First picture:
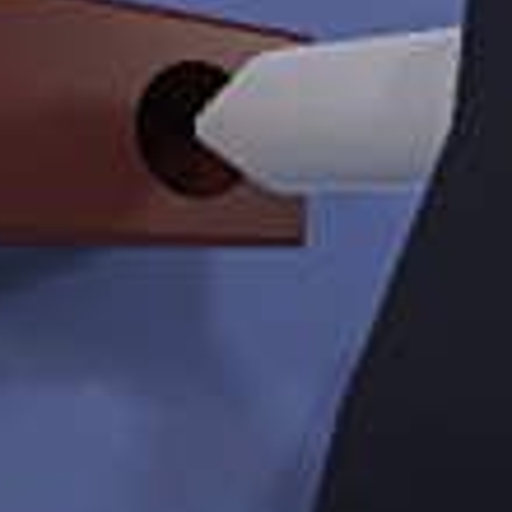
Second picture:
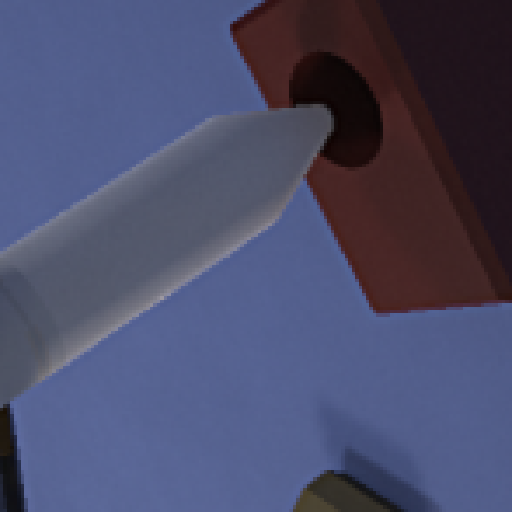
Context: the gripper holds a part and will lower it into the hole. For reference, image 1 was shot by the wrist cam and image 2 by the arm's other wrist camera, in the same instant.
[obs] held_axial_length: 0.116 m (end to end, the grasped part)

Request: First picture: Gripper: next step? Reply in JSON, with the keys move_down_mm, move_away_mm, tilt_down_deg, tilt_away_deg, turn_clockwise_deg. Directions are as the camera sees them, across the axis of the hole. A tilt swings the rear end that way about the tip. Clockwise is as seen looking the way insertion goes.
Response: {"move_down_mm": 0.2, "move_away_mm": -0.1, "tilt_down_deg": -1, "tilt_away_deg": -1, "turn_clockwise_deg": 0}

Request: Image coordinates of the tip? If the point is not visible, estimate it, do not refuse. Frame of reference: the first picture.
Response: (209, 127)

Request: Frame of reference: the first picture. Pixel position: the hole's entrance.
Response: (199, 130)

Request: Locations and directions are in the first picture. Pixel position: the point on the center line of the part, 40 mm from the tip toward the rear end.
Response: (410, 112)

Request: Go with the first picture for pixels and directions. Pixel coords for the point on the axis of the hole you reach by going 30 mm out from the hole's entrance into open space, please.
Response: (339, 117)

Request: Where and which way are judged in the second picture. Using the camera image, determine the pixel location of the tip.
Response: (322, 118)

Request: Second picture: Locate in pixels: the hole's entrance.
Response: (334, 111)

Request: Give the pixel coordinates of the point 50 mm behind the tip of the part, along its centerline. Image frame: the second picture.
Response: (66, 287)

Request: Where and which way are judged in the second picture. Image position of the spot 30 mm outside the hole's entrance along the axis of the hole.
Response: (185, 212)

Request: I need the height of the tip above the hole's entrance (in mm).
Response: 2.3 mm

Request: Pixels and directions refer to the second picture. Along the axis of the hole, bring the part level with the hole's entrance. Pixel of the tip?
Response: (333, 111)

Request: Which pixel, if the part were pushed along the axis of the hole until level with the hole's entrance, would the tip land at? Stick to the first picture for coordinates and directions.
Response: (199, 128)

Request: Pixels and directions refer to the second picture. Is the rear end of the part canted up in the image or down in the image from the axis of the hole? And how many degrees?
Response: up, 1 degree
